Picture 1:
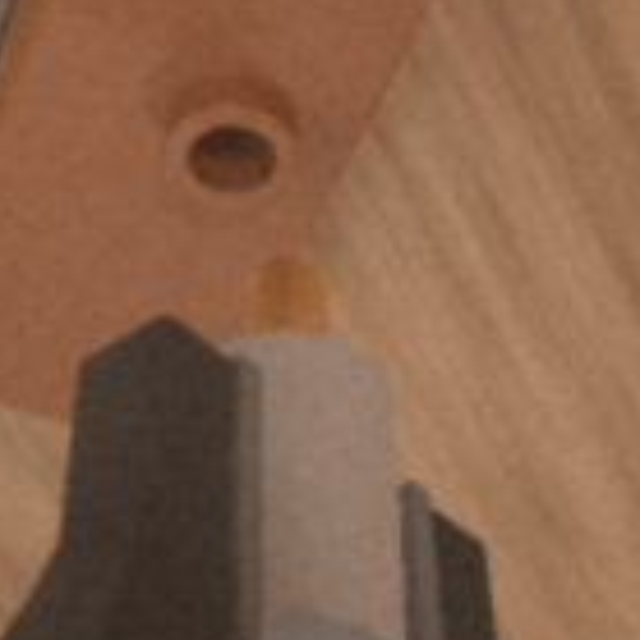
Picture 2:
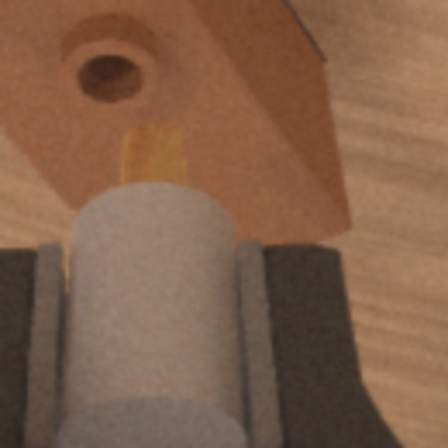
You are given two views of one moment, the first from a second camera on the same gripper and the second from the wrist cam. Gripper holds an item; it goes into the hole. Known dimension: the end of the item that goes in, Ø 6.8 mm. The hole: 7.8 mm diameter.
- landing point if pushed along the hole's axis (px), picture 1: [289, 180]
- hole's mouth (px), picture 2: [110, 79]
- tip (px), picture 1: [289, 283]
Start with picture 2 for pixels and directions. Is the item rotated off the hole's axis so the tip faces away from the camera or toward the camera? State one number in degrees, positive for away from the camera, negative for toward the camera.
-1
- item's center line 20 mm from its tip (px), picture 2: [152, 281]
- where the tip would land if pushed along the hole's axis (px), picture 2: [152, 64]
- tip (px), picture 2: [153, 143]
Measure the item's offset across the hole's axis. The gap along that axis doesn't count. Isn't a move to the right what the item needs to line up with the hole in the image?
No
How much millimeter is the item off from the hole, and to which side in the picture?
4.9 mm to the right
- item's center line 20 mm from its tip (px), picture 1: [284, 463]
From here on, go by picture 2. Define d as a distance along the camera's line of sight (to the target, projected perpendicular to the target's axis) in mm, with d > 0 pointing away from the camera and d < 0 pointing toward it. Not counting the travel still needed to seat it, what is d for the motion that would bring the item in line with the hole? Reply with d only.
2.5
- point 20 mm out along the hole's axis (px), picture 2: [106, 199]
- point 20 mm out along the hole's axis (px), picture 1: [224, 317]
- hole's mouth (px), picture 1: [231, 161]
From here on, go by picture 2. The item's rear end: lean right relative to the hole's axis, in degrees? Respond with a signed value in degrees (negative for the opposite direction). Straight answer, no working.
-1
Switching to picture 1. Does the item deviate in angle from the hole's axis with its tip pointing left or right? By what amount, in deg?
1° right
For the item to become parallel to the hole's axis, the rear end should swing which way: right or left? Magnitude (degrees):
1° right
